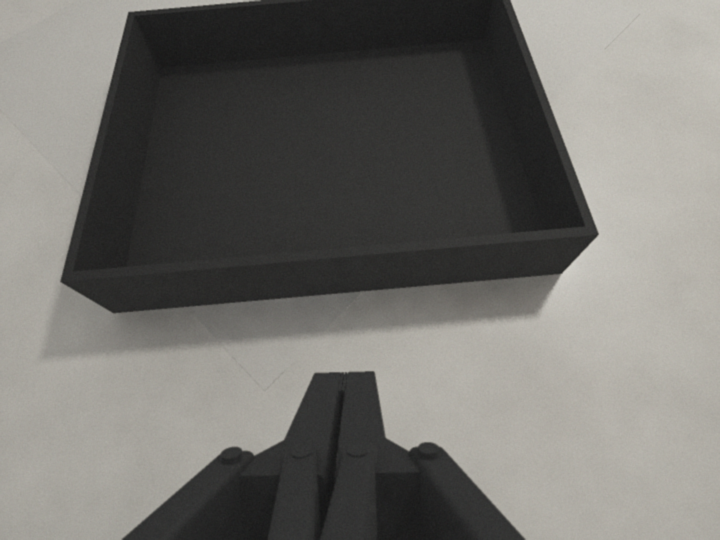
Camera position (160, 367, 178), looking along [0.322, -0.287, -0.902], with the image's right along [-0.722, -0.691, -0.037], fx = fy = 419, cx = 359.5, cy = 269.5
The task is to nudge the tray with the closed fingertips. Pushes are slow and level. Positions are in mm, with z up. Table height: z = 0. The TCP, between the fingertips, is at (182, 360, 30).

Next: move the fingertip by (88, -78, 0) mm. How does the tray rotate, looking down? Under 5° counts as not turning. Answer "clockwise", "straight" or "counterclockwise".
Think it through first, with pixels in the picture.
The push goes from (345, 402) to (327, 139).
In the picture, it goes mostly up.
The center of mass is at (327, 141). Projected to the push's height, it's at (322, 112).
The push's line passes through the center of mass.
Pushing up, through the center of mass, slides it with almost no turn.
Answer: straight

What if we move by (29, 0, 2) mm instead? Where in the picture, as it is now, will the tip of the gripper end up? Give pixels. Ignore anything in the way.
(287, 343)

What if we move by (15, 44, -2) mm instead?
(217, 472)

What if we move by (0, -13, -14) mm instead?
(372, 381)
